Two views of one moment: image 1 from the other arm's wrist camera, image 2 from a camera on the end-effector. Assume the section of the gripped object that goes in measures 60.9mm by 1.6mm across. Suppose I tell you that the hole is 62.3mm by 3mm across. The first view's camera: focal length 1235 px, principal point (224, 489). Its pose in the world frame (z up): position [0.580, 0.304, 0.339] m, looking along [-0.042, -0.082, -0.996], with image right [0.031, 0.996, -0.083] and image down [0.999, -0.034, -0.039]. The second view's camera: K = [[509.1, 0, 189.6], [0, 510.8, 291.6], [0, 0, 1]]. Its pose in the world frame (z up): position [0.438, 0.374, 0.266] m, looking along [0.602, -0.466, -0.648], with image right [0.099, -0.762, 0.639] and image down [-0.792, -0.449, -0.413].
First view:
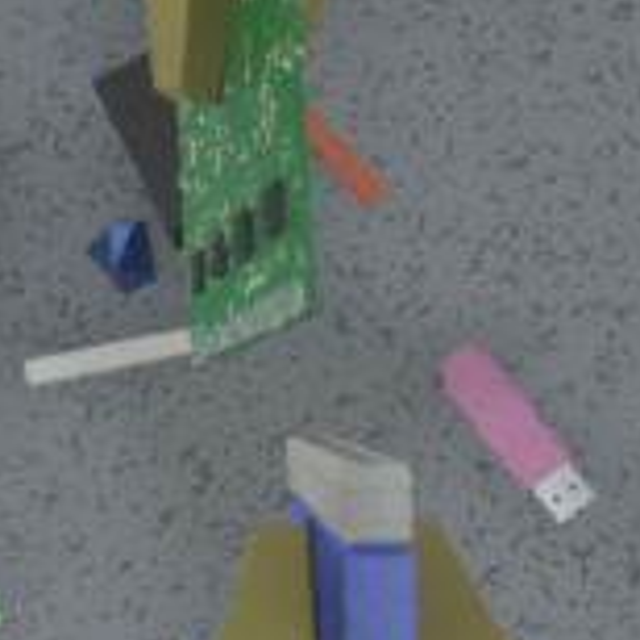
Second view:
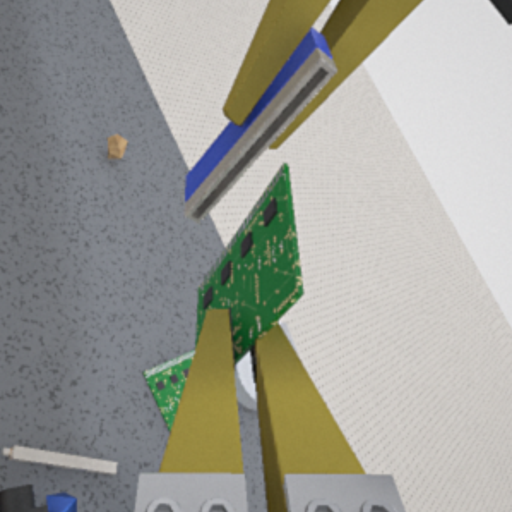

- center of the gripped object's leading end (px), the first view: (243, 345)
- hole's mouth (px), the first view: (334, 447)
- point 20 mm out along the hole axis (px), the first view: (328, 273)
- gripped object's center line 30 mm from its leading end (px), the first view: (231, 117)
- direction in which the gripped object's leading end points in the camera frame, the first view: [0.06, 1.00, 0.01]
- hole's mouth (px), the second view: (251, 152)
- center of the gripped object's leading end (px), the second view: (237, 233)
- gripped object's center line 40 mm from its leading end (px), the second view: (238, 337)
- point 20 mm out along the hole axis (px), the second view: (256, 191)
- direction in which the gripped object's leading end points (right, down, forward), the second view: [0.05, -0.78, 0.63]
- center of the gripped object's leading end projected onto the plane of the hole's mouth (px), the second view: (235, 209)
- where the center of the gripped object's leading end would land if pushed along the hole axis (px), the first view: (247, 442)
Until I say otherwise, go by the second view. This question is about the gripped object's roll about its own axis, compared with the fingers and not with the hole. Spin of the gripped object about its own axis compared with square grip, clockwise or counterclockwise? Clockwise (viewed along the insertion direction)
clockwise
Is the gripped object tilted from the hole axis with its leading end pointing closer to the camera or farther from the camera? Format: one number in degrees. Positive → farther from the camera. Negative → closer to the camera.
-3
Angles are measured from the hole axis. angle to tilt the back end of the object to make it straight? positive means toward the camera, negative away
+3°
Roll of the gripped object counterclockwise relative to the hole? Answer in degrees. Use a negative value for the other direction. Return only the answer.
12
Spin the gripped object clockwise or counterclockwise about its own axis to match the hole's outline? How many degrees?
clockwise, 12 deg
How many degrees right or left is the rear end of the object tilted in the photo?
2° left.
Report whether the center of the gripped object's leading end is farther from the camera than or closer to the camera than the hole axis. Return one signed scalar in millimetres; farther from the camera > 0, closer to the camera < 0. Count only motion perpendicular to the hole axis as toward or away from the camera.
21
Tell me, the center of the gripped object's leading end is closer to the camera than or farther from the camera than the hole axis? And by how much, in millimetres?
farther, 21 mm
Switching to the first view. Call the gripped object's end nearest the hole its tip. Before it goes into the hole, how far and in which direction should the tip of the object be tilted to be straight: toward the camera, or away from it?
4° away from the camera
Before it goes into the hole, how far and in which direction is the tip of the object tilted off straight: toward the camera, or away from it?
4° toward the camera
